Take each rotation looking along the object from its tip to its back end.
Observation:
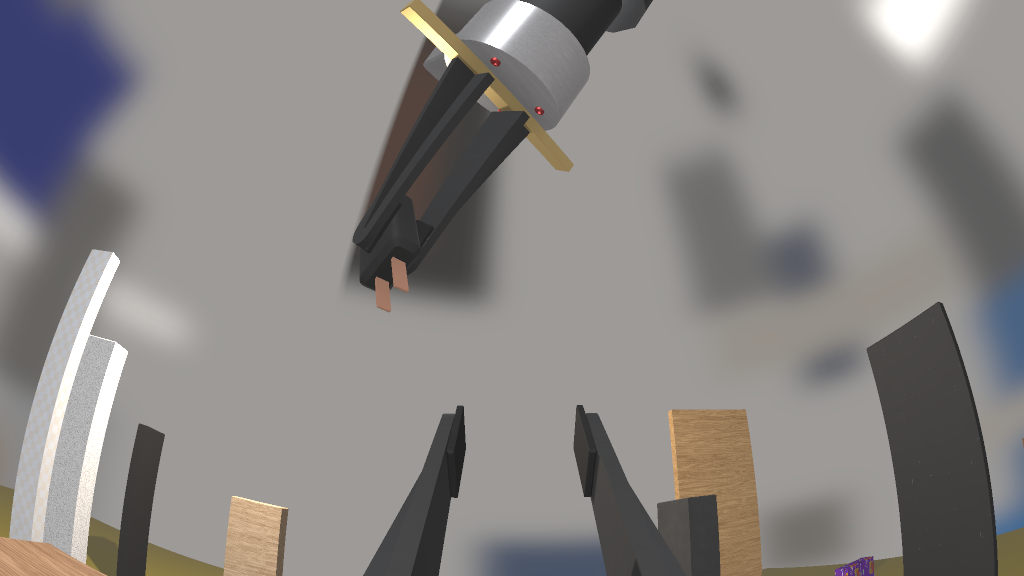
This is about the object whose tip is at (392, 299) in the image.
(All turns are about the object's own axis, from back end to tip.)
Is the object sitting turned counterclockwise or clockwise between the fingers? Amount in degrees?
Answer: counterclockwise, 6 deg

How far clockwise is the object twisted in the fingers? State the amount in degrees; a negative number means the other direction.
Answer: -6
